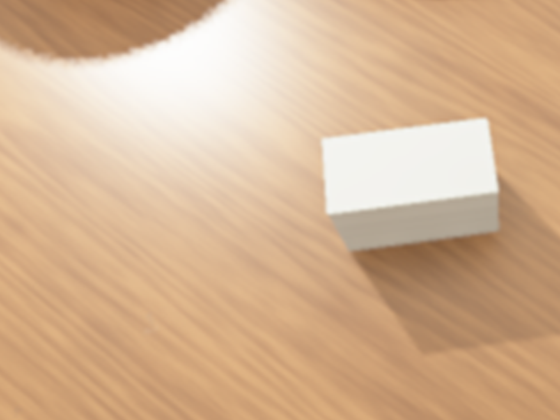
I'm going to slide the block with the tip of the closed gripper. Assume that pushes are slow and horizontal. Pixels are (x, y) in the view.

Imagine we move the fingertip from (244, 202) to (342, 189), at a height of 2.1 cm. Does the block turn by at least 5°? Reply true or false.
false
